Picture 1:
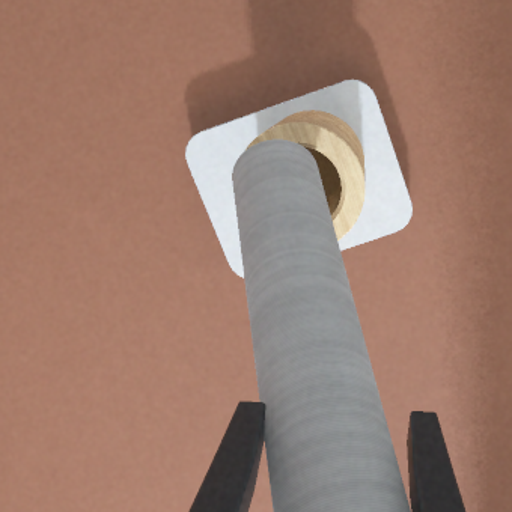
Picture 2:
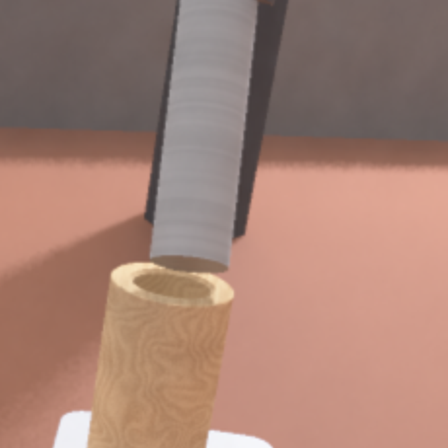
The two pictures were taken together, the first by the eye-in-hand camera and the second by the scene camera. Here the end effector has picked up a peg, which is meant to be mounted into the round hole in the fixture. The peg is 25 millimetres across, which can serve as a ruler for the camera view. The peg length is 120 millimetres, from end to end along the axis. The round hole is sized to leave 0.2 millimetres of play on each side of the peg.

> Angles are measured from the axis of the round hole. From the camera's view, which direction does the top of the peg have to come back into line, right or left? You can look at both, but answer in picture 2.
Right

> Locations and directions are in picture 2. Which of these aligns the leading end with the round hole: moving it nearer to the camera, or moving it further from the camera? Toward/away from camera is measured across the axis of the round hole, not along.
further

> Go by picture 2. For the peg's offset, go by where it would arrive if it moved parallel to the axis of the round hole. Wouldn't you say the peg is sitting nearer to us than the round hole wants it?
Yes

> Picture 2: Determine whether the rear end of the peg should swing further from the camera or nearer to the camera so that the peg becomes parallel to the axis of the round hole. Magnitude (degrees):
nearer, 29.2°

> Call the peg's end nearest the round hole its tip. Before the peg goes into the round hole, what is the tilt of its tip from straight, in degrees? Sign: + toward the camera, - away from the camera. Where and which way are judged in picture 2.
+29.2°

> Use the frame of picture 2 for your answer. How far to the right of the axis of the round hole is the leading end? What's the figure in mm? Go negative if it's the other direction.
4.3

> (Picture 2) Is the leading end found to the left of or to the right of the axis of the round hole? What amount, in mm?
right, 4.3 mm

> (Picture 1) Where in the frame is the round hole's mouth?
(299, 189)

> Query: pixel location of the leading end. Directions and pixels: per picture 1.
(275, 176)

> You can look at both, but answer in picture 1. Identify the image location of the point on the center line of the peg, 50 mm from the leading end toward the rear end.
(298, 293)

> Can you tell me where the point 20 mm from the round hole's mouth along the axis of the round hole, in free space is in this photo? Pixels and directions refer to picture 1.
(294, 200)

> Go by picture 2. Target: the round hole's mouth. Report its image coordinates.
(172, 283)

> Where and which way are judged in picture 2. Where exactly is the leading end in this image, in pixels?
(189, 264)

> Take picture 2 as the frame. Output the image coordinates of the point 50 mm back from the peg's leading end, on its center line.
(206, 111)

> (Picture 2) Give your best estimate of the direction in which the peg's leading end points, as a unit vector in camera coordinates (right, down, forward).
[-0.12, 0.98, -0.15]

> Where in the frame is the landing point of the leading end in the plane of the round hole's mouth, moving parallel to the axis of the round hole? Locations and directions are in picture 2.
(184, 291)

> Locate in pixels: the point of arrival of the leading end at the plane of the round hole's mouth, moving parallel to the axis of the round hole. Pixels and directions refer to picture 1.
(279, 172)

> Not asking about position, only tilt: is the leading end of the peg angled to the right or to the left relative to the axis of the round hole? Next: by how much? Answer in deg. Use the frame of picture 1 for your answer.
left, 10.9°

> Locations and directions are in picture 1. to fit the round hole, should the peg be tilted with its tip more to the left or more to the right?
right
